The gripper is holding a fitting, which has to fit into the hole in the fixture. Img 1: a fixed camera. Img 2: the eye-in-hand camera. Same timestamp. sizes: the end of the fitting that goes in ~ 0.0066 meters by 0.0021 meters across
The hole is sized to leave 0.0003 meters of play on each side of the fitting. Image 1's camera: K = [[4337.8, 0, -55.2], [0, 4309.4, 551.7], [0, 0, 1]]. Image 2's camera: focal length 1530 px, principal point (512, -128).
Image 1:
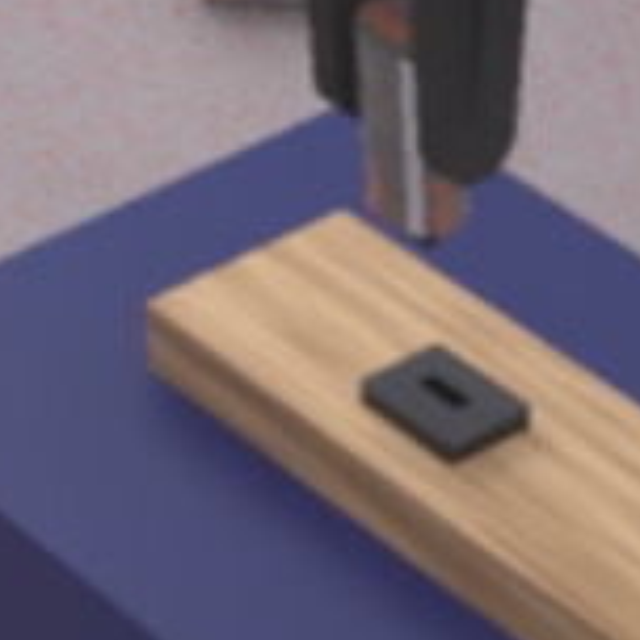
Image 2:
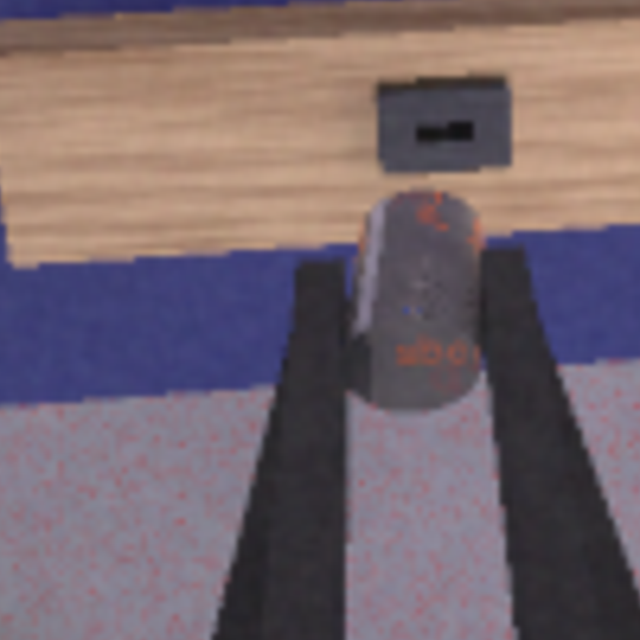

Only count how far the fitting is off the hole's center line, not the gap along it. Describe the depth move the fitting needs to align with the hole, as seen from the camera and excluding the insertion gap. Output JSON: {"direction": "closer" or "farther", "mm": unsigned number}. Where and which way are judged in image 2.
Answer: {"direction": "farther", "mm": 7}

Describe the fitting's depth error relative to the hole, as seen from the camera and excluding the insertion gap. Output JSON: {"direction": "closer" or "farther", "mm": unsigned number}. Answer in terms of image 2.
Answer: {"direction": "closer", "mm": 7}

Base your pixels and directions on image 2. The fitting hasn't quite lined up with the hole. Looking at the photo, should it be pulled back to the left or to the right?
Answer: It should be pulled back to the right.

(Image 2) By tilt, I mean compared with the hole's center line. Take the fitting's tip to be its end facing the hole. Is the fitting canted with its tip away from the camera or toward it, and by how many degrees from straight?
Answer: Tip away from the camera, 7°

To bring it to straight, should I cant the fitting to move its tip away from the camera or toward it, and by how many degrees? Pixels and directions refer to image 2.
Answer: Tip toward the camera, 7°

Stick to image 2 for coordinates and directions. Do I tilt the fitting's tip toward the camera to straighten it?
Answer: Yes.

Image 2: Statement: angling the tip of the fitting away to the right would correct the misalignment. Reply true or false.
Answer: false
